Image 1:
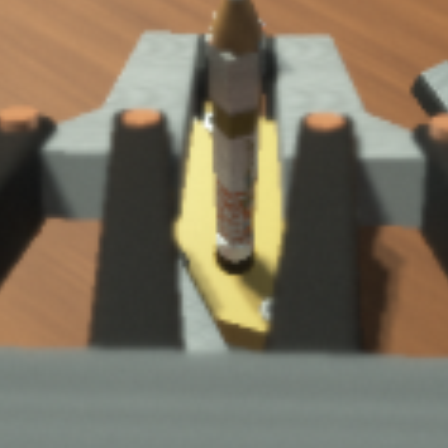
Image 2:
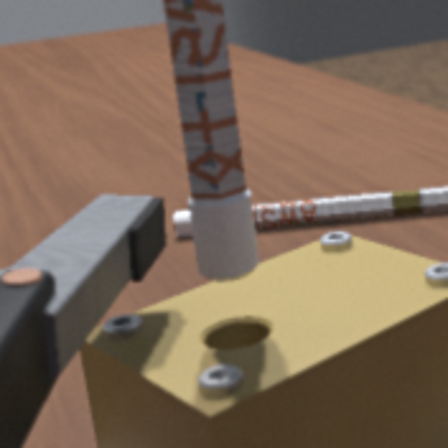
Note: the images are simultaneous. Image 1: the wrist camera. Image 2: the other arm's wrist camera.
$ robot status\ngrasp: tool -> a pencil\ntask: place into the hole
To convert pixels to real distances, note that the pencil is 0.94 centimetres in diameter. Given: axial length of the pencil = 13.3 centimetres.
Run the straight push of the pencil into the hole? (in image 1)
Yes. It's lined up and straight, so slide it straight in.
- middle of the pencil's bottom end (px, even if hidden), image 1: [235, 243]
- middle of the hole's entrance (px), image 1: [235, 254]
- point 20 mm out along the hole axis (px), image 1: [235, 233]
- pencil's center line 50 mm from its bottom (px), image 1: [236, 177]
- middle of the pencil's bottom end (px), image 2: [229, 272]
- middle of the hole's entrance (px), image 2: [236, 332]
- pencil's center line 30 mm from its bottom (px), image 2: [203, 83]
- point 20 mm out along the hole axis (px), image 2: [220, 212]
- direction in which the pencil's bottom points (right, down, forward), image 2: [0.08, 0.97, 0.25]
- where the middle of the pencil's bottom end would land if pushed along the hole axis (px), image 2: [237, 332]
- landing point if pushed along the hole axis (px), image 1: [235, 254]
